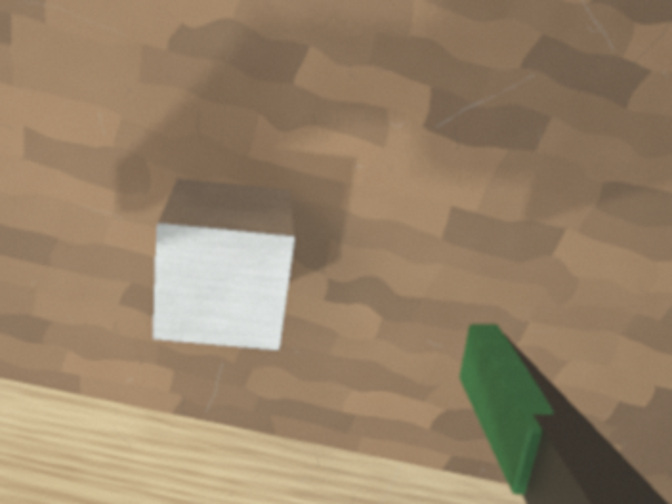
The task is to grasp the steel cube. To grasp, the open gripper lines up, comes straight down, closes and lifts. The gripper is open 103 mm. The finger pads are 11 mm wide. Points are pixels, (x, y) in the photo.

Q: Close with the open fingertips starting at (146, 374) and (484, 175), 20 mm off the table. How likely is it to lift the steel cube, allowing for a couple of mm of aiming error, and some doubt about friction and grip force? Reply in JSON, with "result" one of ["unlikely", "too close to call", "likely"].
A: {"result": "unlikely"}
